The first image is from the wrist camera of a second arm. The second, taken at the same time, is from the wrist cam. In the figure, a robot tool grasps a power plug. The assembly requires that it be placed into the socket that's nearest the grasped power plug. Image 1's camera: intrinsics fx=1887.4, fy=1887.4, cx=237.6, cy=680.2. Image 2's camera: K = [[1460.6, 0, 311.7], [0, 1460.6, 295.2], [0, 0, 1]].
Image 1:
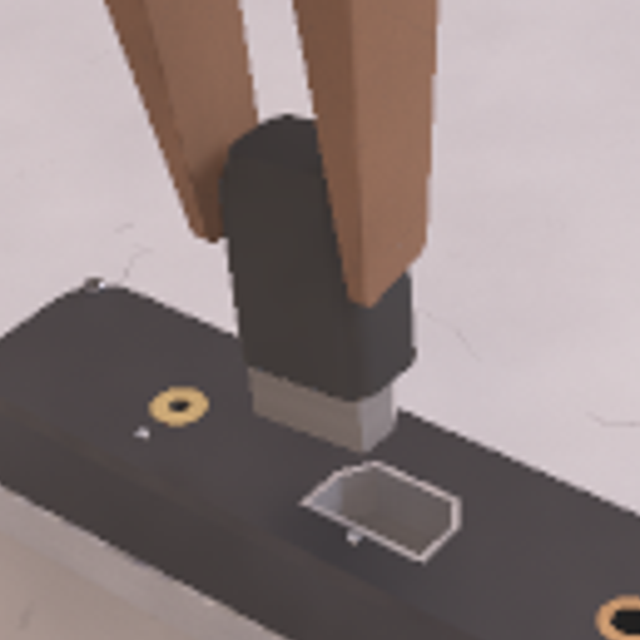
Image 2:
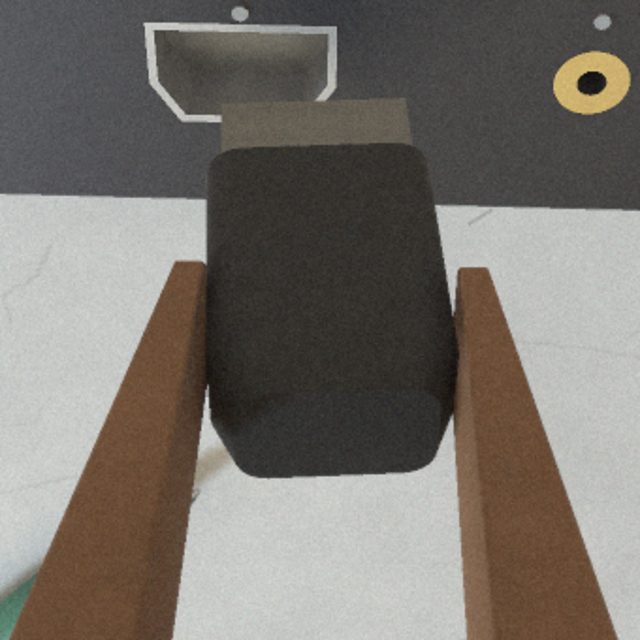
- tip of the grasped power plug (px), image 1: (333, 413)
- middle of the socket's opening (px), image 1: (389, 506)
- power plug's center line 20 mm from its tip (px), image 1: (321, 300)
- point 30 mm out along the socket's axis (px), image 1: (386, 350)
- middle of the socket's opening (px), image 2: (242, 74)
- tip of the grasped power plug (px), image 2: (313, 142)
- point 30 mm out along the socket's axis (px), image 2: (223, 232)
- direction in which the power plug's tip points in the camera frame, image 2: [-0.05, -0.71, 0.70]
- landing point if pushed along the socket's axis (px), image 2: (317, 69)
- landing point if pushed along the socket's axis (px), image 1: (337, 487)

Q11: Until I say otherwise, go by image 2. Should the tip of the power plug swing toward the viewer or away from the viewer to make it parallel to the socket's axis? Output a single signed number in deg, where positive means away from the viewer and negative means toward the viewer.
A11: 1.0

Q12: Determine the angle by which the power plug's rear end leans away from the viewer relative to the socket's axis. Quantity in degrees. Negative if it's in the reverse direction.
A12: 1.0

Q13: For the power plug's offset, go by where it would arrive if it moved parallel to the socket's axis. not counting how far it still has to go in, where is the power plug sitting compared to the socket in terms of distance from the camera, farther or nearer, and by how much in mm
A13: nearer, 1.9 mm

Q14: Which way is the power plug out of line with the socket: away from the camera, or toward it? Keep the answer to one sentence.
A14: It is out of line toward the camera.
